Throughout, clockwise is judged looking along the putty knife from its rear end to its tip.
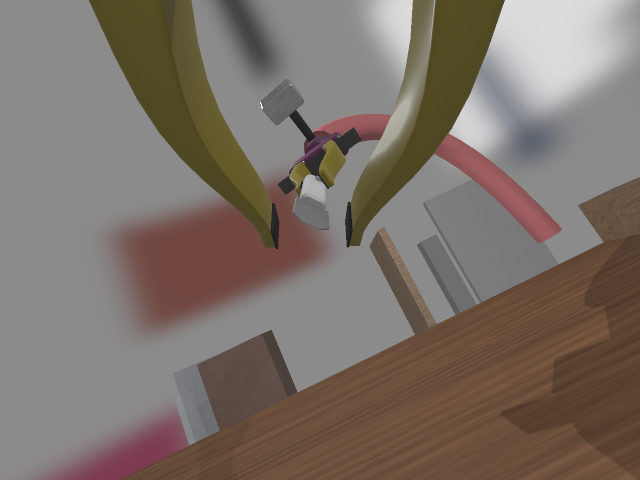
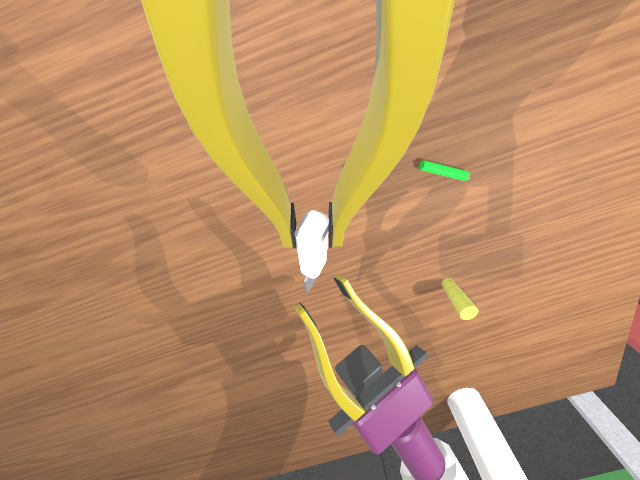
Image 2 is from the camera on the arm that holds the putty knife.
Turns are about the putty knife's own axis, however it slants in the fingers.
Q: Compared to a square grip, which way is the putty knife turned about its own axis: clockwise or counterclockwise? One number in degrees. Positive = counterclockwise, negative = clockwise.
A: -27.4

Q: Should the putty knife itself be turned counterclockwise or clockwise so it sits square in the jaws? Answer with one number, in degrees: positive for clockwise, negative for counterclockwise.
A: -27.4
